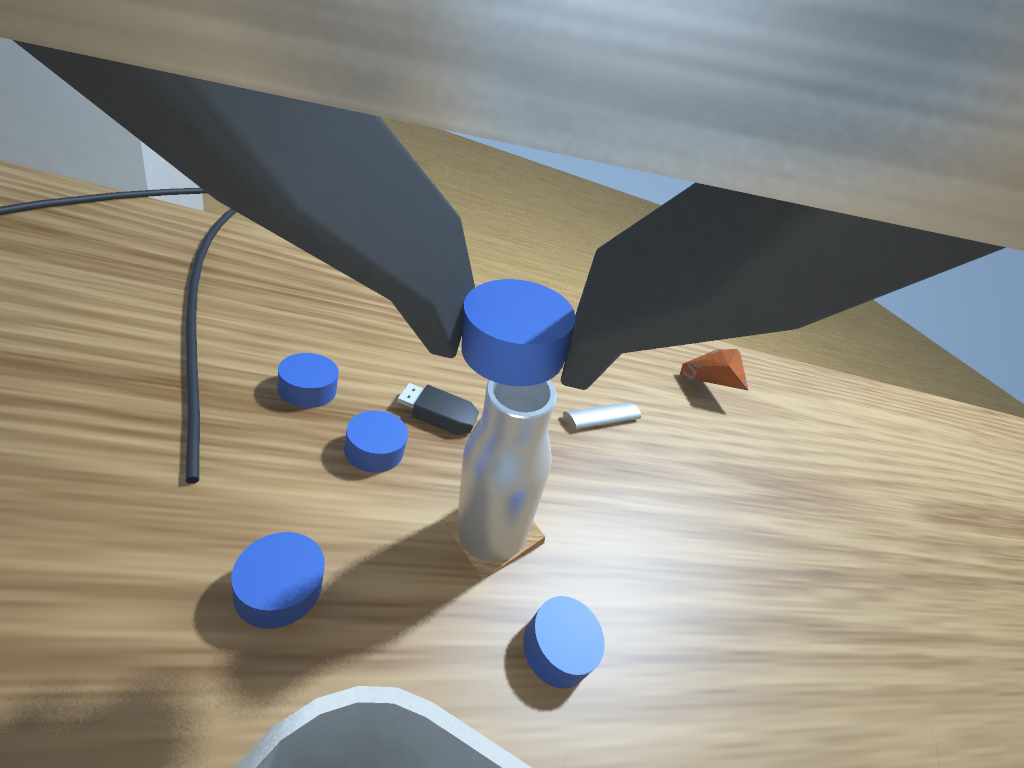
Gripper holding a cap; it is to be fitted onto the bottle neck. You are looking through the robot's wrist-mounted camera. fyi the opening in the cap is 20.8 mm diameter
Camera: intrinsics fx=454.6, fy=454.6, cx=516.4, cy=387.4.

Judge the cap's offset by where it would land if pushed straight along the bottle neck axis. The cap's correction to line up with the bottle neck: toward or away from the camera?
Away

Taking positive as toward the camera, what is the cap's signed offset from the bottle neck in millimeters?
+5.0 mm

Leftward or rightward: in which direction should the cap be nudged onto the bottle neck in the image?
Rightward

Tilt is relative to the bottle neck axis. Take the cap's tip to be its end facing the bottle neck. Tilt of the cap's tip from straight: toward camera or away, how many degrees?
Toward, 3°
